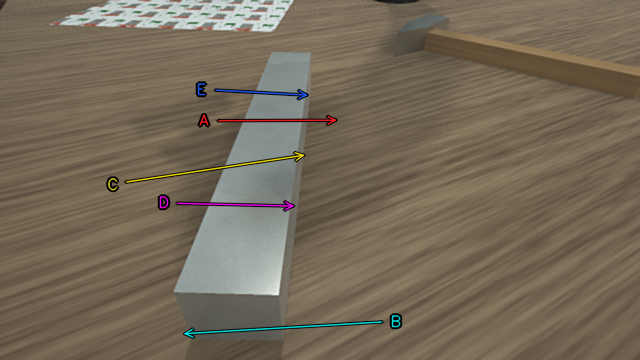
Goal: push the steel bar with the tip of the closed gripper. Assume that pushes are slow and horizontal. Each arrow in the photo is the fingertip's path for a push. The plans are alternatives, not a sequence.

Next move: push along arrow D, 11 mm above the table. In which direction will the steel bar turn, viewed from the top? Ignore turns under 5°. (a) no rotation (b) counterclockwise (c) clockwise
b

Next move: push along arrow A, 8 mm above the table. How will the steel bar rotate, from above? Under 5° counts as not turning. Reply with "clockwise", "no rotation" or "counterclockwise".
clockwise

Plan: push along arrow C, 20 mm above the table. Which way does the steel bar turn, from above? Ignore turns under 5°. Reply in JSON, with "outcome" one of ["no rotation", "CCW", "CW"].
{"outcome": "CCW"}
